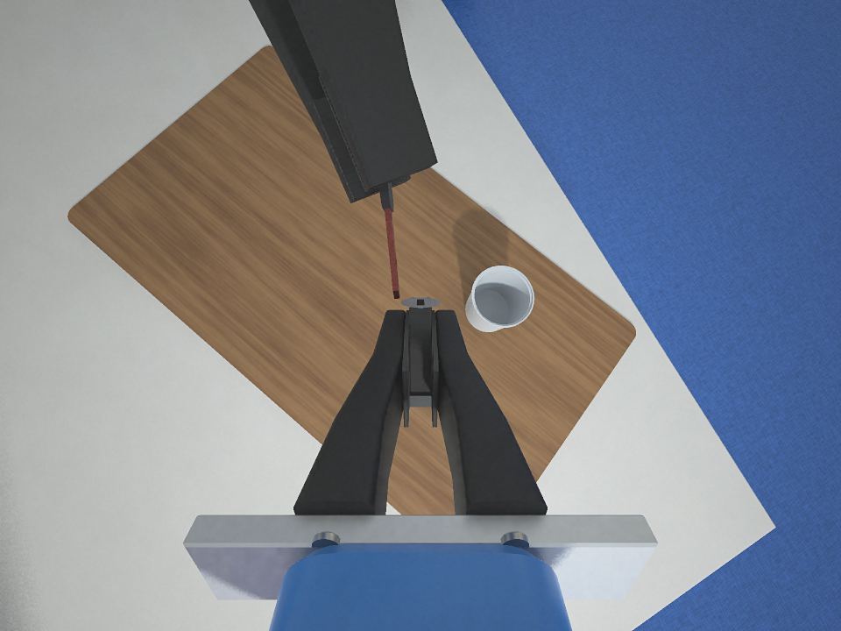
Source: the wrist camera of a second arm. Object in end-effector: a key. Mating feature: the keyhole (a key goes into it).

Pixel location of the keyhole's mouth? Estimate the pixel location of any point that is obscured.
(420, 302)
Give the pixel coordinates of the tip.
(397, 298)
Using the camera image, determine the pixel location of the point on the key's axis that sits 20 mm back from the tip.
(391, 242)
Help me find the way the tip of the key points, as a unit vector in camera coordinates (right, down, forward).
[0.09, 0.99, 0.12]
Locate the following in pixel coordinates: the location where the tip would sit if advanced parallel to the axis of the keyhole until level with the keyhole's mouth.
(397, 299)
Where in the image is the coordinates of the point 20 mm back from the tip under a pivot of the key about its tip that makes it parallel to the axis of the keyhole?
(396, 241)
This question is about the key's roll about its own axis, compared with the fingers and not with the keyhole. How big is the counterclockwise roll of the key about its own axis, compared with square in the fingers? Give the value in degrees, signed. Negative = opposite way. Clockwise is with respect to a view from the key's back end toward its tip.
-22
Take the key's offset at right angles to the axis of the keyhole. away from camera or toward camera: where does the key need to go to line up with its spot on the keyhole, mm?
toward camera, 4.4 mm
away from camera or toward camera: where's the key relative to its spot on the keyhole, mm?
away from camera, 4.4 mm
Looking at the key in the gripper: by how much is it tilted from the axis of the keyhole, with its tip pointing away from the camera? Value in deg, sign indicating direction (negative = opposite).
-10
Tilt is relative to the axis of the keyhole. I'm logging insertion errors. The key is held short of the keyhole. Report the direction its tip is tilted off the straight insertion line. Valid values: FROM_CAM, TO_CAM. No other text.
TO_CAM
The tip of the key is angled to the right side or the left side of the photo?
It is angled to the right side.
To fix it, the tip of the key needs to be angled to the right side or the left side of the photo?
It needs to be angled to the left side.
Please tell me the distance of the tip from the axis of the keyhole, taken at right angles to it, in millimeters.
9.3
